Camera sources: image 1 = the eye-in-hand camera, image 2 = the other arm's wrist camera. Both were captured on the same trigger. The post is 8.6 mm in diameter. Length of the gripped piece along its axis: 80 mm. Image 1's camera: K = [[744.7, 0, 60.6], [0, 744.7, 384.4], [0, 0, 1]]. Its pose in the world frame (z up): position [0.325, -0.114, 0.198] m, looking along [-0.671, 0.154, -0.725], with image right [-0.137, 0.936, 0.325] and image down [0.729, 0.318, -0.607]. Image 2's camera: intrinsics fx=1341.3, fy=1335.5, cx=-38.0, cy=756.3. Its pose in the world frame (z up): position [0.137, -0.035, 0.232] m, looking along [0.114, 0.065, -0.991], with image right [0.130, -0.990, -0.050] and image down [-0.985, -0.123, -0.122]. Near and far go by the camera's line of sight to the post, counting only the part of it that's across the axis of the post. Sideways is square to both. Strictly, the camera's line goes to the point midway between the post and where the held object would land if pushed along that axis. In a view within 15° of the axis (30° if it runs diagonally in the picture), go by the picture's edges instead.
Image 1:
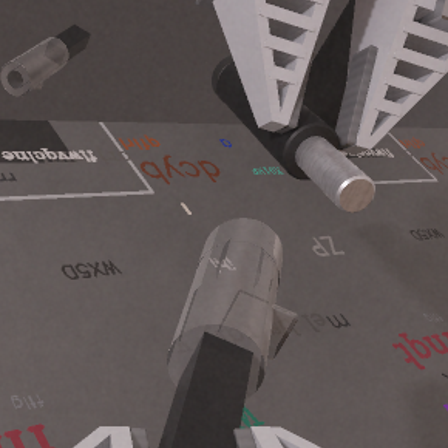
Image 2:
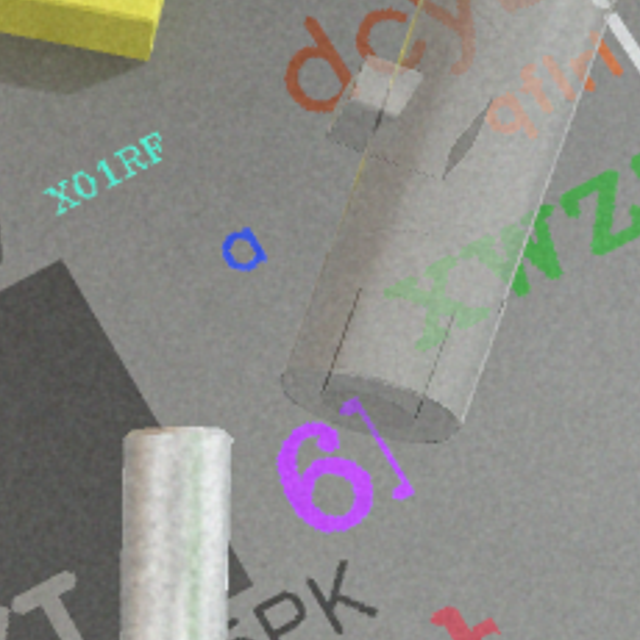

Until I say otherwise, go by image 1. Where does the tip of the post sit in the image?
(356, 195)
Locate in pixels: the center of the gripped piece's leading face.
(242, 254)
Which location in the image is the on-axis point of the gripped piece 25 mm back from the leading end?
(229, 308)
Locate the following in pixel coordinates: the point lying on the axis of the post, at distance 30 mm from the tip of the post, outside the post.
(419, 255)
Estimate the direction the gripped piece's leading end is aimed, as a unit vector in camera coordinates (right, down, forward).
[0.29, -0.55, 0.78]
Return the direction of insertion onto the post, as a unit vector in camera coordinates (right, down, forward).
[-0.06, -0.57, 0.82]
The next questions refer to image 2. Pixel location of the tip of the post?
(177, 431)
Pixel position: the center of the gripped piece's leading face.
(367, 408)
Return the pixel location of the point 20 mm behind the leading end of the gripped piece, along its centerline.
(441, 204)
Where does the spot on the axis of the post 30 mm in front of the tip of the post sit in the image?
(186, 35)
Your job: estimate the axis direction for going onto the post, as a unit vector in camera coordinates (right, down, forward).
[0.00, 0.99, 0.14]
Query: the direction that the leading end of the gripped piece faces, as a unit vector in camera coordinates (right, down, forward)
[-0.33, 0.94, 0.04]
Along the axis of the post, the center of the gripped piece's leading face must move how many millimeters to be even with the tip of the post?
3.7 mm
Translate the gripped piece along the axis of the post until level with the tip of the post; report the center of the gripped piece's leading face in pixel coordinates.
(365, 449)
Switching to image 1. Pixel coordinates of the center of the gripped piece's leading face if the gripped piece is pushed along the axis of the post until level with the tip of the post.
(238, 247)
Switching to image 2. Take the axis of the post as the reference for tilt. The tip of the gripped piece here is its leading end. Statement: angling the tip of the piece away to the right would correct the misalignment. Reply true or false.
true
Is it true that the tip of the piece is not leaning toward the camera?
No
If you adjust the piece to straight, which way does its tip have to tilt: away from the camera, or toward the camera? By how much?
Away from the camera, 10 degrees
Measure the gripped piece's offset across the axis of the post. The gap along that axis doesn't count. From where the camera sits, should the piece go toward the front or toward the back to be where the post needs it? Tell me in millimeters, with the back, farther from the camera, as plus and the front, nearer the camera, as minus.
-21.8 mm
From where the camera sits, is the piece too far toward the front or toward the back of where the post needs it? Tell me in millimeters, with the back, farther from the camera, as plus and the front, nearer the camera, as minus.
+21.8 mm
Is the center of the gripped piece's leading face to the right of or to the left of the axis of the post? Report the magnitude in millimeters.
15.9 mm right
